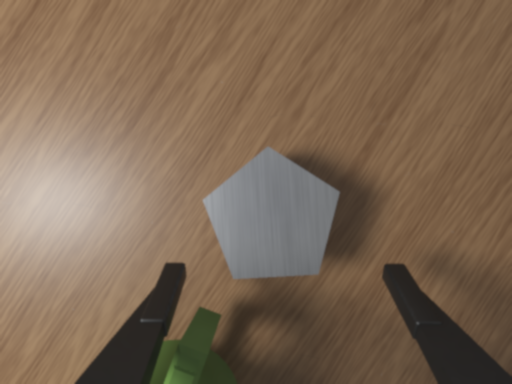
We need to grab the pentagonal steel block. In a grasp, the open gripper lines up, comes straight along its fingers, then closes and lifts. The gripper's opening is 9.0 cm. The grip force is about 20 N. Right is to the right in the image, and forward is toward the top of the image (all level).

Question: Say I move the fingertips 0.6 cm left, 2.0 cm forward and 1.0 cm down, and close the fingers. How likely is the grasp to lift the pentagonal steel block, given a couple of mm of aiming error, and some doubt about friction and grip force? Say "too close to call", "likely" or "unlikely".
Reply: likely

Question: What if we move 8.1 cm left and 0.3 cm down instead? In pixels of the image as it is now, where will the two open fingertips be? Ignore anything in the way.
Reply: [18, 267] and [207, 268]

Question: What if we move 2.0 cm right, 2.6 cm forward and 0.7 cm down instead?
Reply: [230, 211] and [418, 212]
